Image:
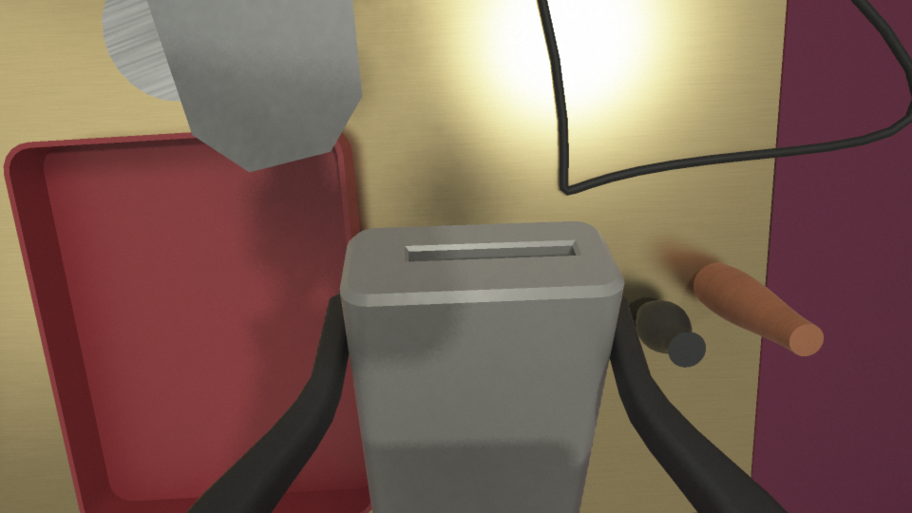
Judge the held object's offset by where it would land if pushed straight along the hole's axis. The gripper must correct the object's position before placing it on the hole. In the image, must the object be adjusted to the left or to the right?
To the right
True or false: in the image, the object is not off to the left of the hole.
False
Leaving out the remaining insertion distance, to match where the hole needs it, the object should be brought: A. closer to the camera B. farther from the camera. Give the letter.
A
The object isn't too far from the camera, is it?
Yes, it is.
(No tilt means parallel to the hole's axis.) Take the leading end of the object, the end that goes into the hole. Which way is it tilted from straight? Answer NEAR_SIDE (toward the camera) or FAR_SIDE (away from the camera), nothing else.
FAR_SIDE
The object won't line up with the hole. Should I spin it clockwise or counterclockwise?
Spin it 24° clockwise.
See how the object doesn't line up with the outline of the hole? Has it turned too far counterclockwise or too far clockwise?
counterclockwise
